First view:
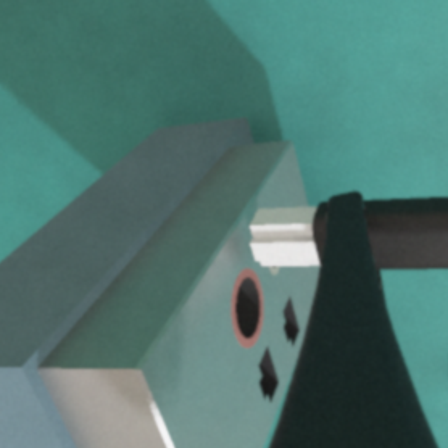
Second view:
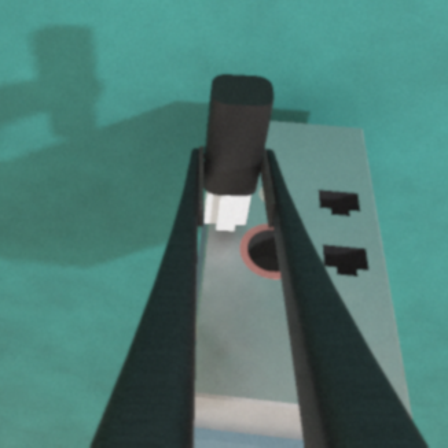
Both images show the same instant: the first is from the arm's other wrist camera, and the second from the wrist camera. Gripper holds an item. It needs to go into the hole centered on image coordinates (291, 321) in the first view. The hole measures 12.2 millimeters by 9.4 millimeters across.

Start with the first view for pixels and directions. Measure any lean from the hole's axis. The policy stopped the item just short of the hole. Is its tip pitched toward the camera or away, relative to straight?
Its tip is pitched toward the camera.
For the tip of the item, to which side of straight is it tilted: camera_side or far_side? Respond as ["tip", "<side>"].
["tip", "camera_side"]
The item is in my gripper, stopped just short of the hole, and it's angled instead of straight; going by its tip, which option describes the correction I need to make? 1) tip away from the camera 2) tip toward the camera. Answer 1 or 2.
1
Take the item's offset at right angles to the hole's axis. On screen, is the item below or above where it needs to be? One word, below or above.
above
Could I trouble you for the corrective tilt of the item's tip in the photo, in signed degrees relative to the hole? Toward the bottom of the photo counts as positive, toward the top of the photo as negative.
+2°
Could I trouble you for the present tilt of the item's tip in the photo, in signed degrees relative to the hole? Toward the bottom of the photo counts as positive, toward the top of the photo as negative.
-2°
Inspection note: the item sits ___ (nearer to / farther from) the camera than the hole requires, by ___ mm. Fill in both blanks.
Nearer to, 30.1 mm
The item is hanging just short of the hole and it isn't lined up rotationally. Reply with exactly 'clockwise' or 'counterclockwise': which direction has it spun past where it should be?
counterclockwise
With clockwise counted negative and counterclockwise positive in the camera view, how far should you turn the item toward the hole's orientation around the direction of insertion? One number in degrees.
-5°
